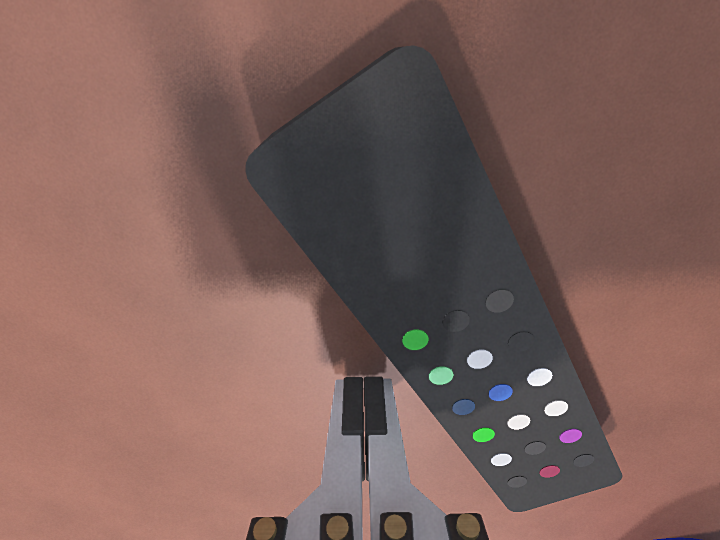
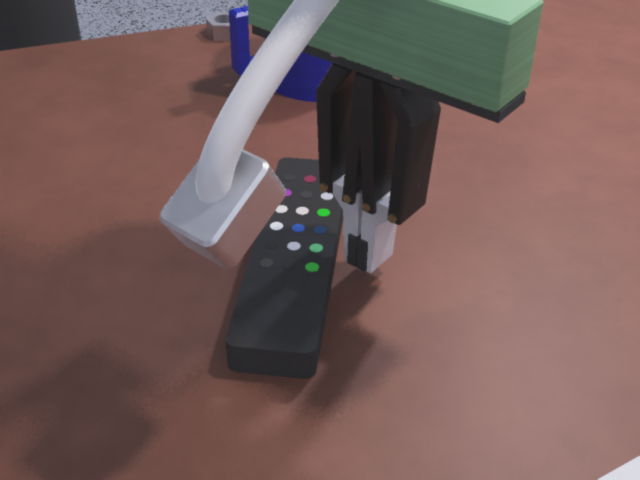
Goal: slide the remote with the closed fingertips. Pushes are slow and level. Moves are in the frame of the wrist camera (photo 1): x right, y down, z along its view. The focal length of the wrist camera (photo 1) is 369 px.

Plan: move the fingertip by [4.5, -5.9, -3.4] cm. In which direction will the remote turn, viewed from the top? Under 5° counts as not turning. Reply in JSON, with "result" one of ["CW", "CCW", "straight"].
{"result": "CW"}

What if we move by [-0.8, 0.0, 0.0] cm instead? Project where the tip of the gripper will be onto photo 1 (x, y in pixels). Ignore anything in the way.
[338, 401]

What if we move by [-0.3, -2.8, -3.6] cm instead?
[352, 335]
